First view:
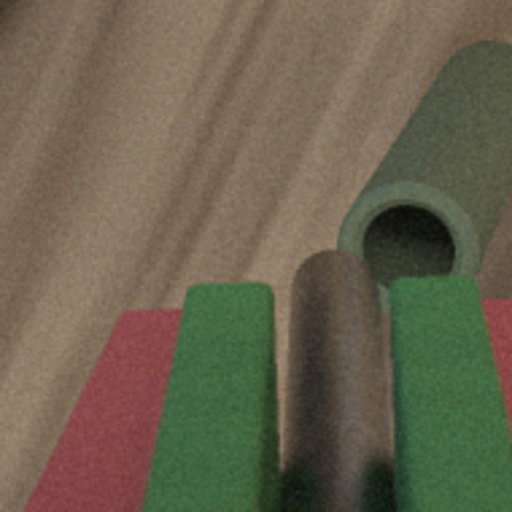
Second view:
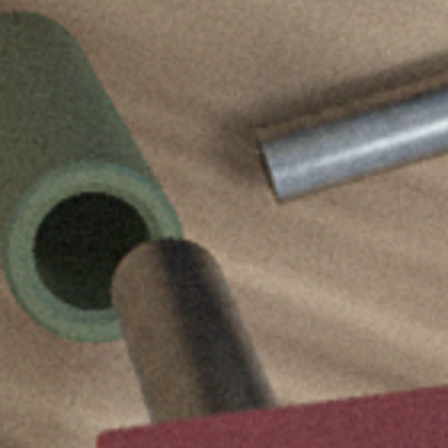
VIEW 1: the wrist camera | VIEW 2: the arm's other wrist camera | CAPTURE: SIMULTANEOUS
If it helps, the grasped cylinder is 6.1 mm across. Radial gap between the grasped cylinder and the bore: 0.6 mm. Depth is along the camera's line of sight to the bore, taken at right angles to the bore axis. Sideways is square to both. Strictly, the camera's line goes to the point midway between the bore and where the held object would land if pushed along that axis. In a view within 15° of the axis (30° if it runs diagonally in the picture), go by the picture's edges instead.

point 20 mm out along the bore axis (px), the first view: (358, 343)

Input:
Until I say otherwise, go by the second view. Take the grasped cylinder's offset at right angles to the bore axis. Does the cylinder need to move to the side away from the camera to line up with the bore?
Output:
Yes

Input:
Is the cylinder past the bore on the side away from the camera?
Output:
No
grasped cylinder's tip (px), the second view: (168, 290)

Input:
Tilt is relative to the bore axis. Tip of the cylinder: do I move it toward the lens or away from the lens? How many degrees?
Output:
Away from the lens, 11°

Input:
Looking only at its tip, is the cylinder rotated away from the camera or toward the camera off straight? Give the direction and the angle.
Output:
Toward the camera, 11°
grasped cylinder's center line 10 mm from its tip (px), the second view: (204, 386)
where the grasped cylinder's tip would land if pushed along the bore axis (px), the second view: (128, 212)

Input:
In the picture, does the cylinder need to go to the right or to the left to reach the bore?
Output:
It needs to go to the left.
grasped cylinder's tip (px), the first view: (335, 291)
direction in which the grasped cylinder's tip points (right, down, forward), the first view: [0.00, -0.22, 0.98]
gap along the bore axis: 16 mm
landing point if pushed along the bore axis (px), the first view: (377, 222)
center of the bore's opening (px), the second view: (94, 254)
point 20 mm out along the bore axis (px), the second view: (138, 359)
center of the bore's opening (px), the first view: (406, 252)
